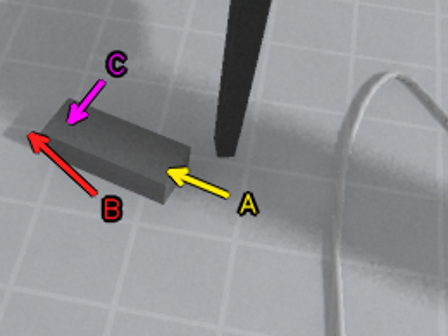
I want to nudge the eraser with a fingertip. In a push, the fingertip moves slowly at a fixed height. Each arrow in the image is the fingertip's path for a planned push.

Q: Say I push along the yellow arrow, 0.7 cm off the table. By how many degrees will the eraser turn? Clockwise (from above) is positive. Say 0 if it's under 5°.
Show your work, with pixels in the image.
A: The push goes from (226, 194) to (170, 171).
In the image, it goes mostly left.
The center of mass is at (115, 150).
The push's line passes through the center of mass.
Pushing left, through the center of mass, slides it with almost no turn.
Answer: 0
